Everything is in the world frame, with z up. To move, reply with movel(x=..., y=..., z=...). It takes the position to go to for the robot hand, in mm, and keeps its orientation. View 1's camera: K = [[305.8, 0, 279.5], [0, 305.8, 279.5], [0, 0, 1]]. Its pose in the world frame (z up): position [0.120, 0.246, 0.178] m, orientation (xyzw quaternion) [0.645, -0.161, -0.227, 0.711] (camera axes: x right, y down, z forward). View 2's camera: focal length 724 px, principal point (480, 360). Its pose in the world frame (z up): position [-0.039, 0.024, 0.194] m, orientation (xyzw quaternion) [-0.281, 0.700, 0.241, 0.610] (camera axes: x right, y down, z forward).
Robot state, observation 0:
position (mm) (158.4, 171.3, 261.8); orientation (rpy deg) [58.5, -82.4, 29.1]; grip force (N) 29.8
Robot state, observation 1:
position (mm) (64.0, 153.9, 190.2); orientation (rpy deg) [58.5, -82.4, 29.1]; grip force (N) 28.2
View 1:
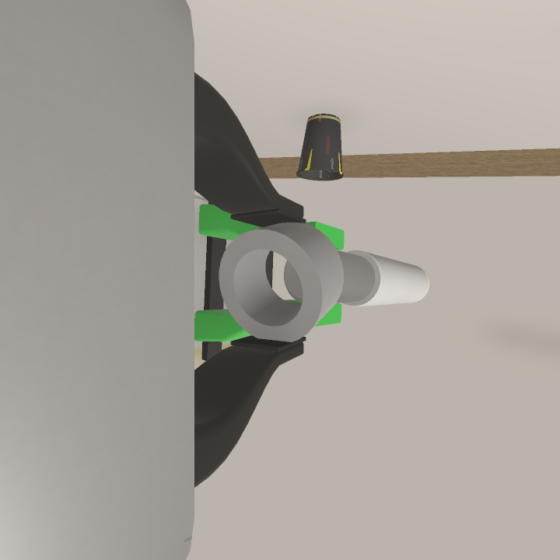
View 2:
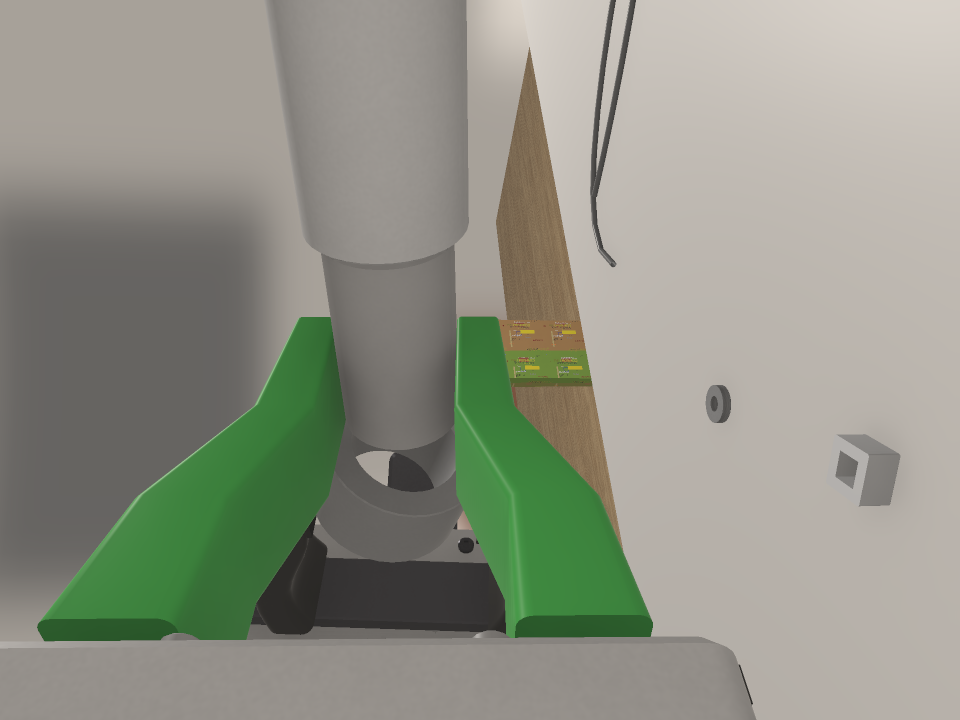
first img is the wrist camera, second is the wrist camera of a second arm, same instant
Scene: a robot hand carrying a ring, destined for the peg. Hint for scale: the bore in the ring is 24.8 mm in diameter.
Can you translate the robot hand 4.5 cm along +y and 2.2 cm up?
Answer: movel(x=64.0, y=198.9, z=212.2)

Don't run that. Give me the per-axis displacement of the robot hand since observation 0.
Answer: (-94.4, -17.4, -71.6)
